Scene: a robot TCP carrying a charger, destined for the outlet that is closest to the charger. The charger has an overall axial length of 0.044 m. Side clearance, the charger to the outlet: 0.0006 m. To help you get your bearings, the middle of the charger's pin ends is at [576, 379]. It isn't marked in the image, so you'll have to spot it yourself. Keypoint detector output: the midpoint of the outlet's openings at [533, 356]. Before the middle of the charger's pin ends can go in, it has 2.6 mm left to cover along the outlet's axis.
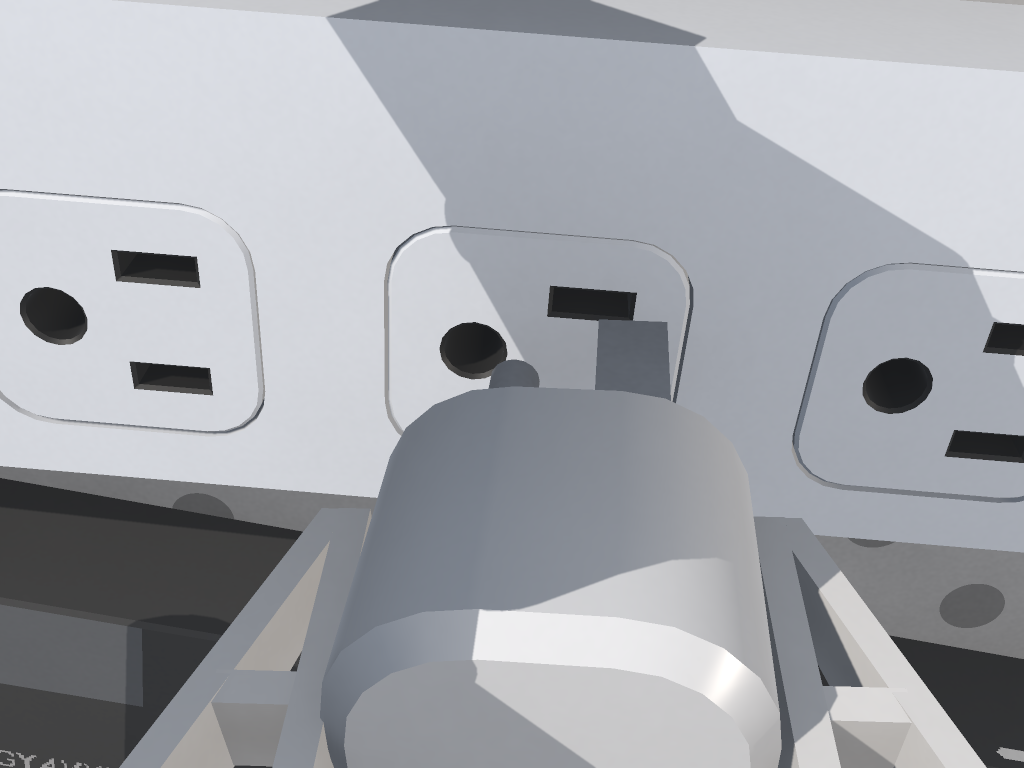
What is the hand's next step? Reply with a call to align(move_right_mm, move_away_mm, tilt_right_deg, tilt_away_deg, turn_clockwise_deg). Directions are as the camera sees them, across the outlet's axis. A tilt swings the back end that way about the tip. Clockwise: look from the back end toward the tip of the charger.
align(-4.3, -0.8, 2, 0, 4)

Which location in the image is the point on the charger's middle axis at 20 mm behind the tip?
[565, 516]

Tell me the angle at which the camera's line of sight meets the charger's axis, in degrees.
34

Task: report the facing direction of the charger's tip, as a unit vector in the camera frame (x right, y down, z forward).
[0.09, -0.56, 0.82]

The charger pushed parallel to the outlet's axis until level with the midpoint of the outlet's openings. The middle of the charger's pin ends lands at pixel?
[576, 365]

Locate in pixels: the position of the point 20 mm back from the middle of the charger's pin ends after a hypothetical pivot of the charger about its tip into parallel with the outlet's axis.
[573, 517]
